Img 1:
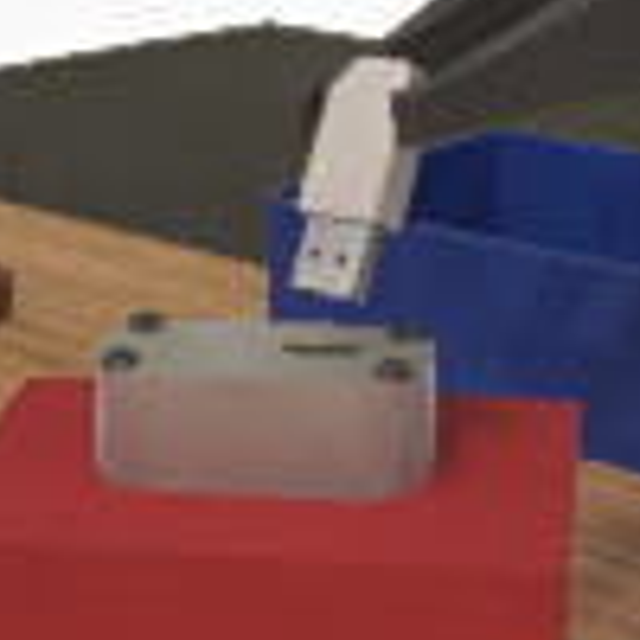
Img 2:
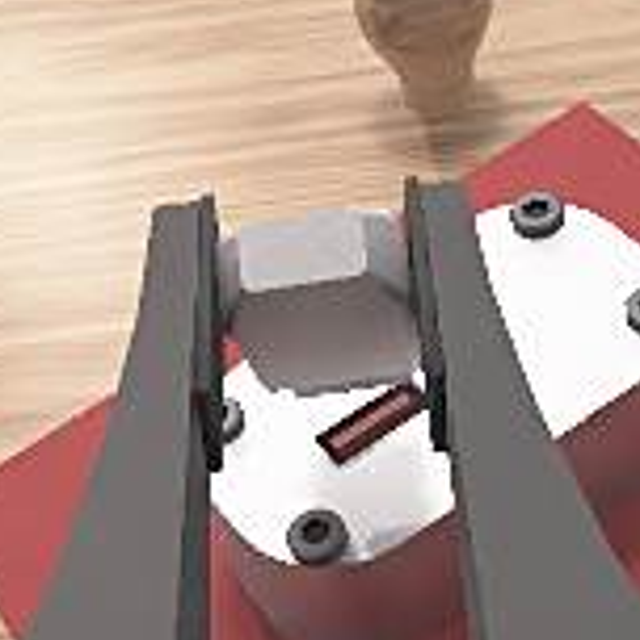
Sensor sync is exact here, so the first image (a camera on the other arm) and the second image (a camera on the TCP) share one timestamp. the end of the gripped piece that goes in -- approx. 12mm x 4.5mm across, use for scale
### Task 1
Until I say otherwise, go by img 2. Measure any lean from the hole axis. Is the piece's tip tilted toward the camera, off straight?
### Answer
No.

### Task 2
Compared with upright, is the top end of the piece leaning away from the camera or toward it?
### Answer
toward

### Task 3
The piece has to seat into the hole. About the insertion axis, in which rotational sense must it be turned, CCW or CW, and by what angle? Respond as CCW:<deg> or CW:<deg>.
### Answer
CCW:31

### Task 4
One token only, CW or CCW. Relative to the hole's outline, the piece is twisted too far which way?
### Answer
CW
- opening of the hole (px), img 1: [320, 350]
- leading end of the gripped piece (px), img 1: [327, 294]
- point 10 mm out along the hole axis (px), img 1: [321, 290]
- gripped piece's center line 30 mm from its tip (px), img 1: [377, 113]
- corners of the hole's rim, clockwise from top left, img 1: [284, 343], [361, 347], [357, 356], [279, 353]
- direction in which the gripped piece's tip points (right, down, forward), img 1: [-0.26, 0.96, 0.12]
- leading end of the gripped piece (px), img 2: [353, 369]
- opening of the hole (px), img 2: [374, 420]
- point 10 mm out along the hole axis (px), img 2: [358, 360]
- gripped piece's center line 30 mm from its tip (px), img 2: [314, 281]
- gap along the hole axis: 9.3 mm
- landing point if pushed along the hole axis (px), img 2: [368, 425]
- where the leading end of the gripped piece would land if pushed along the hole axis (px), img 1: [326, 350]
